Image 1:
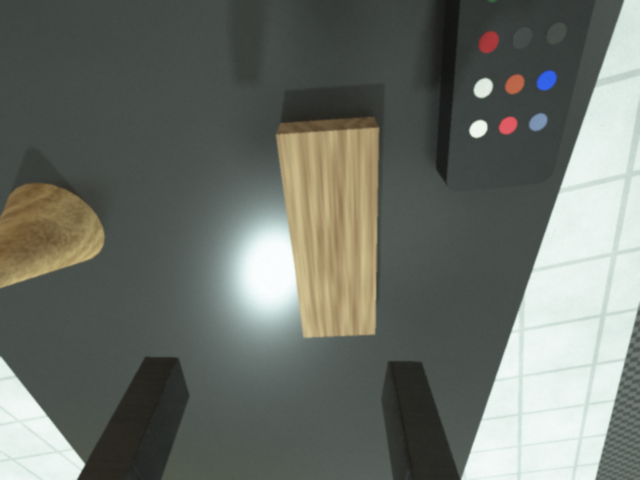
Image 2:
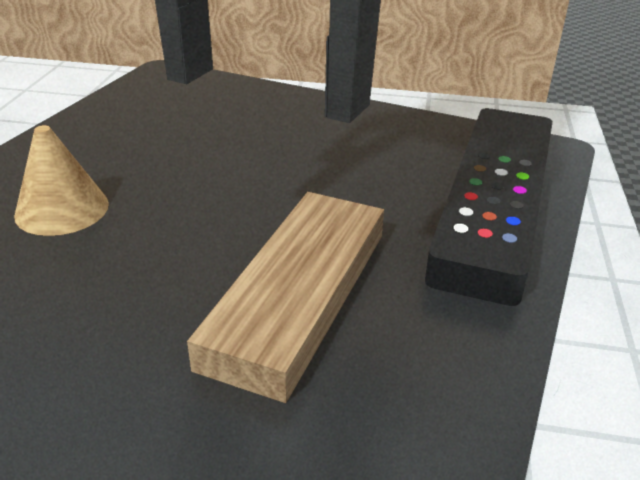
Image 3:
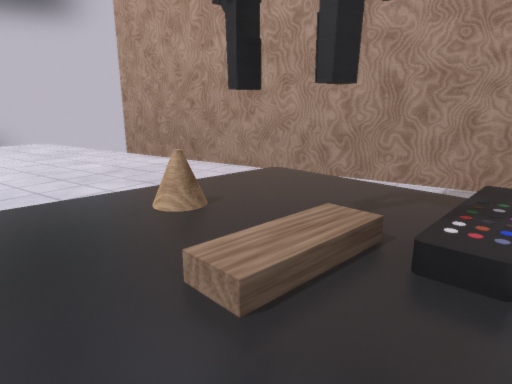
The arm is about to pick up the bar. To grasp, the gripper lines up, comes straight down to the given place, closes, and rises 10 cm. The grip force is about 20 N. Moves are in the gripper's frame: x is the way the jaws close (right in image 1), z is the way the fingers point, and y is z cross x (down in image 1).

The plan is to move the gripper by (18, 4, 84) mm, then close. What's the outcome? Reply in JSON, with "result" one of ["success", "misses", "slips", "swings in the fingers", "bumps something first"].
{"result": "success"}

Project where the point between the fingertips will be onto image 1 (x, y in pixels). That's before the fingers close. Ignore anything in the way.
(334, 245)

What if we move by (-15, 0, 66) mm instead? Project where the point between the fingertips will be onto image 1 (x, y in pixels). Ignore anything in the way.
(265, 258)

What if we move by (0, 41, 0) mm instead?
(288, 448)
